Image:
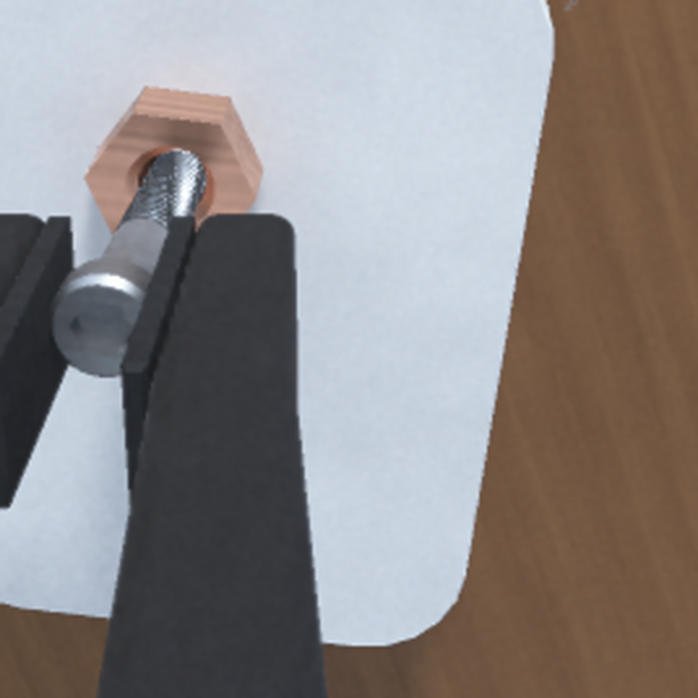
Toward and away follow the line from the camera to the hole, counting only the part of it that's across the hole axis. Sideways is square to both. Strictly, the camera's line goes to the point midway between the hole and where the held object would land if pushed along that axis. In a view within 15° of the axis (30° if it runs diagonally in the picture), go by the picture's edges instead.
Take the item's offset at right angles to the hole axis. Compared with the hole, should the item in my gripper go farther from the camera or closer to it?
It should go farther from the camera.
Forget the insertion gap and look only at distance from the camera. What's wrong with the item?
Too close to the camera.
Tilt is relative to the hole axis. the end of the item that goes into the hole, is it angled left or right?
right
